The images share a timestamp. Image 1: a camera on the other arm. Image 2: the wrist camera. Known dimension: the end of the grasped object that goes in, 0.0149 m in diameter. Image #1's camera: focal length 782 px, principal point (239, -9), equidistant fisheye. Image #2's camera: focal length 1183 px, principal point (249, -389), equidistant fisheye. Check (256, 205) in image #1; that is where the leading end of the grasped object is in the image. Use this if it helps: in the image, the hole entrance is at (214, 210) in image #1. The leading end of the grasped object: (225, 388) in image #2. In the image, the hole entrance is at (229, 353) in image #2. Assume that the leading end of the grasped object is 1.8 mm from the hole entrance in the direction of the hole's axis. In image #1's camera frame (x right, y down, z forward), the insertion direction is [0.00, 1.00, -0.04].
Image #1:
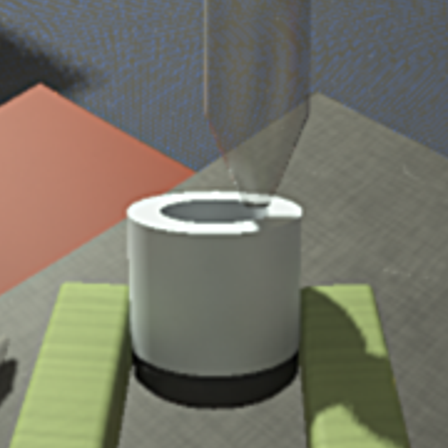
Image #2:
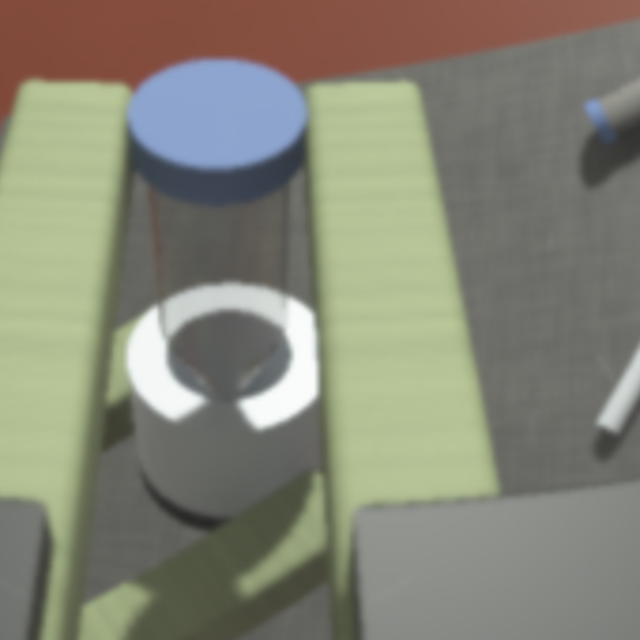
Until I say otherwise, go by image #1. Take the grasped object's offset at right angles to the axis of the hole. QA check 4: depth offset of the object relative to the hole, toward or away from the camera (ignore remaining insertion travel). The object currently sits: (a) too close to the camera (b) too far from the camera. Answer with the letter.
a
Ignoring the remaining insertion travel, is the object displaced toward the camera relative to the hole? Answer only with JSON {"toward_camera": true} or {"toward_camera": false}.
{"toward_camera": true}
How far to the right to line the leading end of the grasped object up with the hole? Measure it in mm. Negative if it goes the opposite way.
-6
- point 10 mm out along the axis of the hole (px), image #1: (214, 144)
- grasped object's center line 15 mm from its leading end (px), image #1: (257, 102)
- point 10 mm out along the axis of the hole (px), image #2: (227, 304)
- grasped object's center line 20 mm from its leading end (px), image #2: (222, 283)
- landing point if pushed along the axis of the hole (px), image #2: (225, 396)
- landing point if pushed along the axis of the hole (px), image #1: (256, 217)
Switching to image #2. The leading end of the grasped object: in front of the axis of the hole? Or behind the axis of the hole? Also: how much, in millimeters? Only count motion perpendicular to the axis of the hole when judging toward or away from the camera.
in front, 7 mm
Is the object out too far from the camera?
No
